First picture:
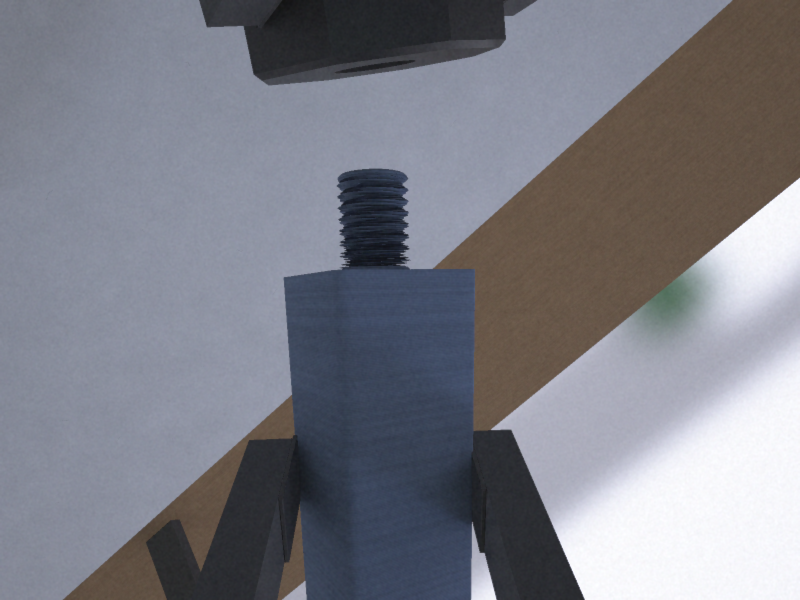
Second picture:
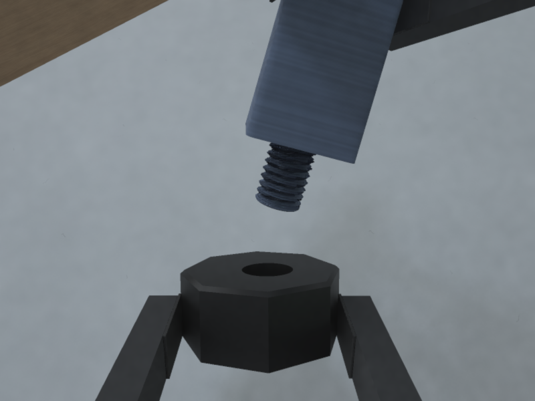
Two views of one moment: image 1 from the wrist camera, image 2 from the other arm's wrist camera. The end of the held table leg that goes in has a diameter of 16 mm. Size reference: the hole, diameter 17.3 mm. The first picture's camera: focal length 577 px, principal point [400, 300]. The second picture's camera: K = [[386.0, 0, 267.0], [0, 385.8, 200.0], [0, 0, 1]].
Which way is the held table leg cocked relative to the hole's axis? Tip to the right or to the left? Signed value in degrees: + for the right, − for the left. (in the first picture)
+7
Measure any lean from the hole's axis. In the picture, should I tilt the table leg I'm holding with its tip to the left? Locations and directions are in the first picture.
Yes
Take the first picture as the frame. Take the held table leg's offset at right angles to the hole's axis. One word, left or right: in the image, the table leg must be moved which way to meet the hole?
right
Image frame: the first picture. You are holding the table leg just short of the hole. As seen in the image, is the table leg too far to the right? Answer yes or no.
No
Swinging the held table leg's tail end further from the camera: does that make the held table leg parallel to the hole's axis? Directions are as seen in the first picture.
Yes
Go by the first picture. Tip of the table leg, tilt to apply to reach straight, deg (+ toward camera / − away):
19°
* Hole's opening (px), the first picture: [375, 66]
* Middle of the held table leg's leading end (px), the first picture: [372, 176]
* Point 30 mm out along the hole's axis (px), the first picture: [395, 208]
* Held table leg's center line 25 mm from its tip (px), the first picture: [375, 288]
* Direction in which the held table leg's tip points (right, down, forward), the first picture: [-0.03, -1.00, 0.00]
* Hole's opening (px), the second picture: [267, 269]
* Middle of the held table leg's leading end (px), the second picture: [277, 203]
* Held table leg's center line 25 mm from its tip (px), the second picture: [298, 131]
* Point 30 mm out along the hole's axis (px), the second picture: [266, 180]
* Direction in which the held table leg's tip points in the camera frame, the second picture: [-0.26, 0.92, 0.28]
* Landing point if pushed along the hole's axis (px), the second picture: [277, 267]
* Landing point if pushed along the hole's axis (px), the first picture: [356, 69]
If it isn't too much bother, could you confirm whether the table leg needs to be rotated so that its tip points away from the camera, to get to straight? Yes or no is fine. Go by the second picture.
No
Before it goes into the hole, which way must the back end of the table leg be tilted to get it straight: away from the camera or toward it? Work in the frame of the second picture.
The back end must be tilted 12° away from the camera.
